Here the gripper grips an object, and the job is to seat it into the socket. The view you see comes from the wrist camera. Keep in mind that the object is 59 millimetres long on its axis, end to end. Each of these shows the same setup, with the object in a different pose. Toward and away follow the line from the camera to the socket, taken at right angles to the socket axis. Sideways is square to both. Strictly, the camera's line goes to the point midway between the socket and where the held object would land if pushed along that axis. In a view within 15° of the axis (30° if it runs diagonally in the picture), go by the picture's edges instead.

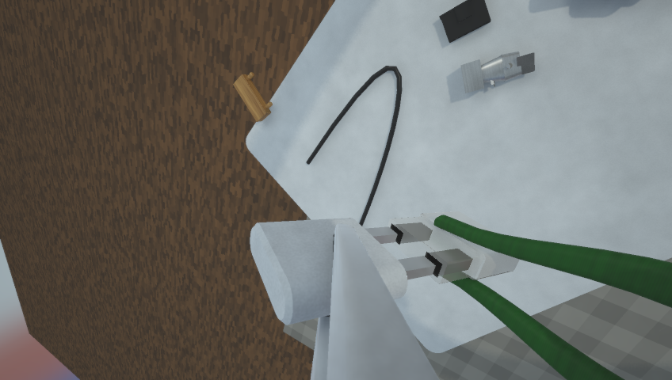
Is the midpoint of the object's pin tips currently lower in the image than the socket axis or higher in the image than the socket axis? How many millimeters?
0 mm

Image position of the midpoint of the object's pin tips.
x=409, y=248

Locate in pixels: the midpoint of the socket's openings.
x=412, y=248

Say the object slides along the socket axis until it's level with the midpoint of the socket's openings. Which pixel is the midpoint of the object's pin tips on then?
x=412, y=248

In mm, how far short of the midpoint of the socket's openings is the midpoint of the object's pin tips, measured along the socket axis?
2 mm

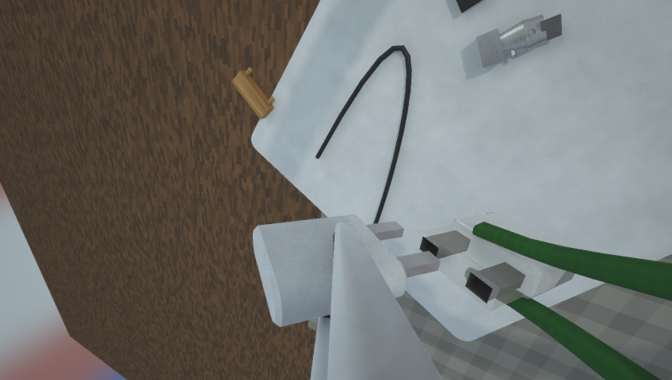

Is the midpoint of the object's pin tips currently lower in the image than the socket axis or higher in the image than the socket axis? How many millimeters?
Higher, 11 mm

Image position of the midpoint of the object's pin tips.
x=415, y=243

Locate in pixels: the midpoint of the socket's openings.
x=451, y=266

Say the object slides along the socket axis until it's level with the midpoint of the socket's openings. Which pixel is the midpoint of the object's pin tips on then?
x=418, y=242

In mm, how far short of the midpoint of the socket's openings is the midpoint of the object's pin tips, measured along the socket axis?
1 mm

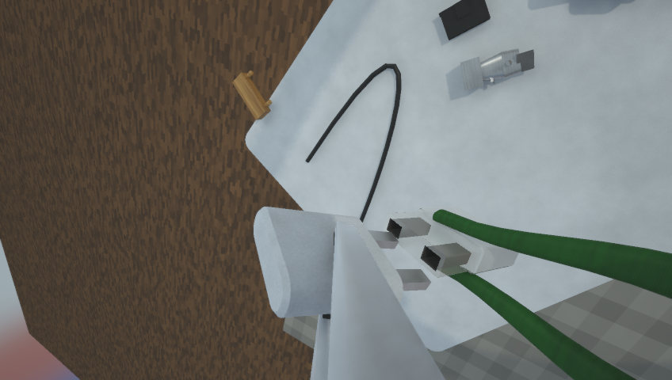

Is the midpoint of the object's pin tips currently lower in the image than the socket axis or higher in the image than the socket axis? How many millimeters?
Lower, 6 mm

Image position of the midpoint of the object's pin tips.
x=408, y=258

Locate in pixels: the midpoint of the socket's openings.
x=410, y=242

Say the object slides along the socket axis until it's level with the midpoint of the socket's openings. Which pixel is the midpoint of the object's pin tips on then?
x=410, y=258

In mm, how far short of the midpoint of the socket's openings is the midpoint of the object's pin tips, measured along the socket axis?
1 mm

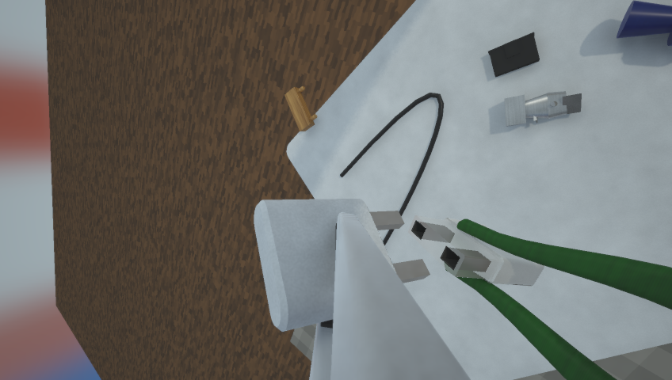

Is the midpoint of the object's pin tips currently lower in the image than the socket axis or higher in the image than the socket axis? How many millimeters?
Lower, 1 mm

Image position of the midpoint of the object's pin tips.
x=411, y=242

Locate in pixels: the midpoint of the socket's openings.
x=432, y=242

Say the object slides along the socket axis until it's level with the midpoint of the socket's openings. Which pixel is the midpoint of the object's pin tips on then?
x=436, y=246

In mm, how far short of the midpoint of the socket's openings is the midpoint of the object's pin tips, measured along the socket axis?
13 mm

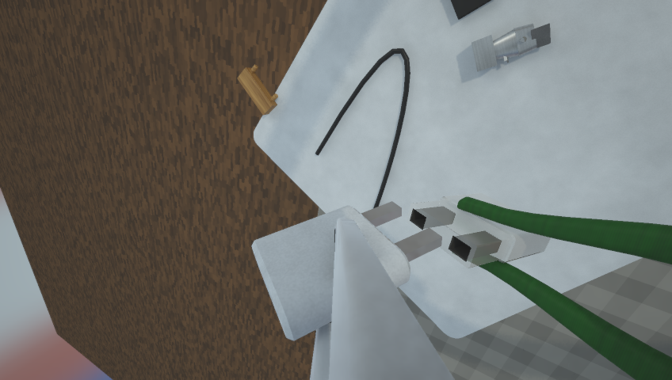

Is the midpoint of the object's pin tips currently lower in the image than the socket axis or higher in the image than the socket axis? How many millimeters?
Higher, 6 mm

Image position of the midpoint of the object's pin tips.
x=415, y=221

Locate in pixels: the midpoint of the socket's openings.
x=436, y=232

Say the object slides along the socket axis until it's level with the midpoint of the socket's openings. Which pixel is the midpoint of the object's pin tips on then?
x=431, y=218

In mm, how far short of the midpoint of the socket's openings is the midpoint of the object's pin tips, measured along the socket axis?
8 mm
